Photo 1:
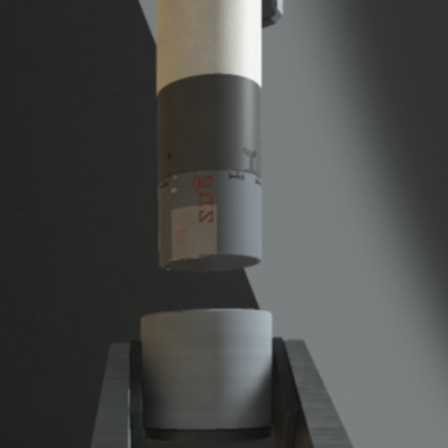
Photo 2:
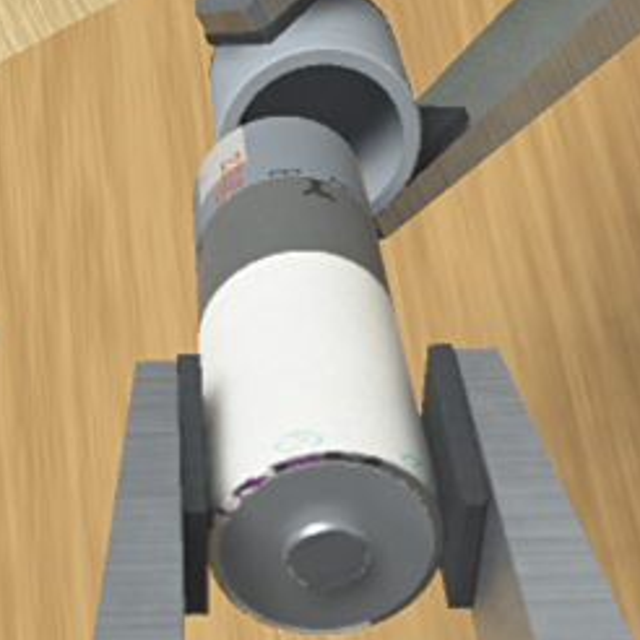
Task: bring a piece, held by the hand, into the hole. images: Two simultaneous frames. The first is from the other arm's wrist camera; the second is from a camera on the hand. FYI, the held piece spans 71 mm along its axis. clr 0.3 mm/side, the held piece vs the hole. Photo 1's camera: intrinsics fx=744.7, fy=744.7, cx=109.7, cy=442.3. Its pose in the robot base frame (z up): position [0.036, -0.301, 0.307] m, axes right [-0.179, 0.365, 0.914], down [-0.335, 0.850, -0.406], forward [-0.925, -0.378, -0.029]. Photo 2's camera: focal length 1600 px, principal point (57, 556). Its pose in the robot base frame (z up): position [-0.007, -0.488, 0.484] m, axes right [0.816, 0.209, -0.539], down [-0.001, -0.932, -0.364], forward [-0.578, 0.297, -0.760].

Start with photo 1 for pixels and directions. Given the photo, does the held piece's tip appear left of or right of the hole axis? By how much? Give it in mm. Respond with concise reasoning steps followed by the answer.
Tip at (209, 264), hole at (205, 315)
Gap along the axis ≈ 10.8 mm
Pushed straight in, it lands at (210, 317)
Its miss has a component of 4.4 px right
Scale that way ≈ 4.92 px/mm
Offset = 4.4 / 4.92 = 0.9 mm
=> Right, 0.9 mm
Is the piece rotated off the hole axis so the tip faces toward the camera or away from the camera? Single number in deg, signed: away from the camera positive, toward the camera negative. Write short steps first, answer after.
Tip at (209, 264)
50 mm back along its center line: (208, 13)
If it were straight, that would be at (208, 13)
The difference has a component of 0.0 px toward the camera
At about 2.4 px/mm, that's 0.0 / 2.4 = 0.0 mm
Its tail end leans asin(0.0 / 50) = 0° that way
=> 0
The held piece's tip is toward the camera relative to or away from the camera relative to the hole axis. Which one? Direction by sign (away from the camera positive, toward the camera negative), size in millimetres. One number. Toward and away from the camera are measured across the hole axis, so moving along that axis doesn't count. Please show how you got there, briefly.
Photo 1: tip at (209, 264), hole at (205, 315)
Photo 2: tip at (278, 196), hole at (317, 146)
Let g be the gap along the axis, d the offset away from photo 1's camera, and s the offset to the right in photo 1
s ≈ 0.9 mm
In photo 1 it looks 10.2 mm out along the axis: 1.0 g - 0.09 d = 10.2
In photo 2 it looks -5.8 mm across the axis (right is positive): -0.98 d - 0.19 s = -5.8
Solving: g = 10.7 mm, d = 5.7 mm
=> 5.7
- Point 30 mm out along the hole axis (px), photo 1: (204, 162)
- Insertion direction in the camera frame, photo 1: [0.02, 1.00, 0.08]
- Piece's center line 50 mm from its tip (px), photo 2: (309, 423)
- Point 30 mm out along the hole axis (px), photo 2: (339, 259)
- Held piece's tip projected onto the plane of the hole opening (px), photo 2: (272, 158)
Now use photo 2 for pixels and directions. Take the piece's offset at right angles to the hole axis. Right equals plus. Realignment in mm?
5.8 mm
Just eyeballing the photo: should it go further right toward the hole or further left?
It should go further right.
